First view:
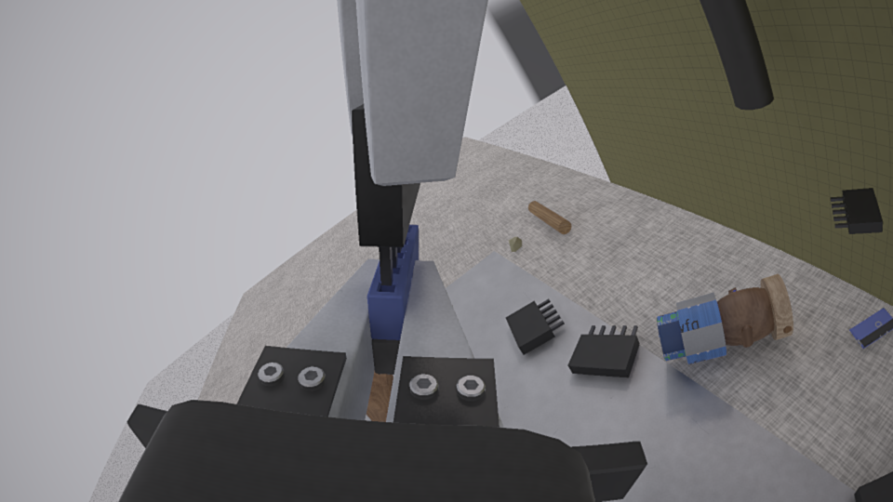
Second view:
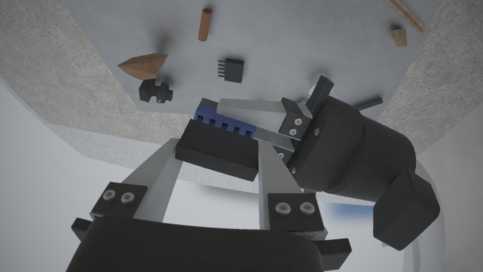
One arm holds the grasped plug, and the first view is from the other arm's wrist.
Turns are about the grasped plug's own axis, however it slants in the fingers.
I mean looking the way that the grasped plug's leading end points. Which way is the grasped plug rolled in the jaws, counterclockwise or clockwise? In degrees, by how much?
19° clockwise

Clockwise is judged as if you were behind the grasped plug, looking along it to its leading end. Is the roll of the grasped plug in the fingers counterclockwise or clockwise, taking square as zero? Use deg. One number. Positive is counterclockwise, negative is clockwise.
-19

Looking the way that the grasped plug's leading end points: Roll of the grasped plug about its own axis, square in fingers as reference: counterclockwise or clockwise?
clockwise

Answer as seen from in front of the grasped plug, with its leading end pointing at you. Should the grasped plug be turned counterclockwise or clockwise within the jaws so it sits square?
clockwise
